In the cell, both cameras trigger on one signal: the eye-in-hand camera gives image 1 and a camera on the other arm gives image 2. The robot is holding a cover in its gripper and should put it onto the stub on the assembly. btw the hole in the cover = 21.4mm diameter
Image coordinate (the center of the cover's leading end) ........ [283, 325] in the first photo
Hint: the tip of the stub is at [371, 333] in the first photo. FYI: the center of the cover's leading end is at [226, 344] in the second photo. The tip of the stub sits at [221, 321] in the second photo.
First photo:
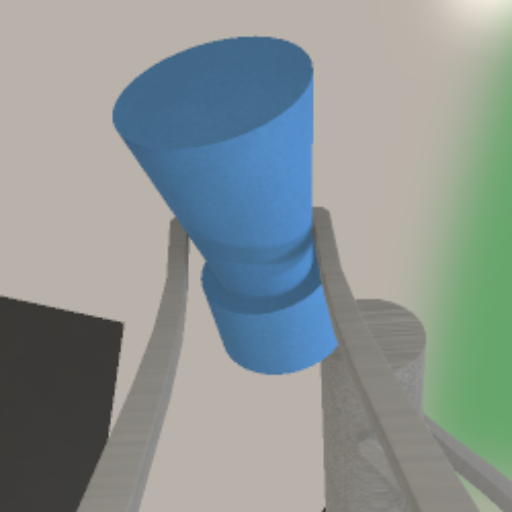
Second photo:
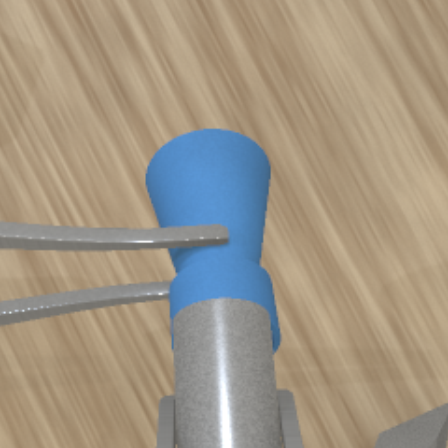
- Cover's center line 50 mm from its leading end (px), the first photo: [217, 110]
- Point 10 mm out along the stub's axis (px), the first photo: [372, 292]
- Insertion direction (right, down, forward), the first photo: [0.11, 0.87, 0.48]
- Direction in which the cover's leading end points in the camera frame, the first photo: [0.29, 0.82, 0.49]
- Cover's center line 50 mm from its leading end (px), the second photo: [209, 189]
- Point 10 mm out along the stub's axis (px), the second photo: [218, 278]
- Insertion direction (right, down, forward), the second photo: [0.02, 0.88, -0.48]
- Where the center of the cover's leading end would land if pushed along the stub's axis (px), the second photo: [227, 354]
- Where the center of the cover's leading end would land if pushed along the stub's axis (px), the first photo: [284, 334]
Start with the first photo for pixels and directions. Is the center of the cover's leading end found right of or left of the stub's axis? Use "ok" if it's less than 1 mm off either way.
Left
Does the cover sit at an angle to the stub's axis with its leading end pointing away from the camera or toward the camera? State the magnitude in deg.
Away, 3°
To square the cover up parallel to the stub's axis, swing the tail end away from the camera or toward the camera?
Away
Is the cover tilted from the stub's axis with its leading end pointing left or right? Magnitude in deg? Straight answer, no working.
Right, 10°
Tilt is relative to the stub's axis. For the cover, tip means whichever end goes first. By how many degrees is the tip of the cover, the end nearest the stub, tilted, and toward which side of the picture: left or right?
10° to the right
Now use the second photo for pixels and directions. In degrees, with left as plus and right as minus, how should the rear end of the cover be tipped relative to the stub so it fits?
-2°
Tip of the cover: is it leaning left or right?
Right.
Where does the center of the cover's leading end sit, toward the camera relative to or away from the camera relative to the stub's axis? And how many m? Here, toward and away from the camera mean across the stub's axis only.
Away, 0.0166 m
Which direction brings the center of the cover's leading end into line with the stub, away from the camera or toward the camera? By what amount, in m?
Toward, 0.0166 m
